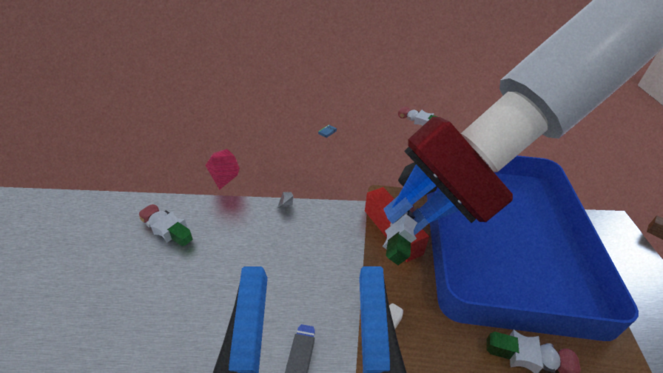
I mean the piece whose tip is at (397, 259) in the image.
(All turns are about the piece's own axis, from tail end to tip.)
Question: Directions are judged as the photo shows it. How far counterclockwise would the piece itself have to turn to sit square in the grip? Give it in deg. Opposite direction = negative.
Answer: -7.7
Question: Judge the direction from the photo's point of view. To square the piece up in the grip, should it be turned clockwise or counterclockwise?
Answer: Clockwise
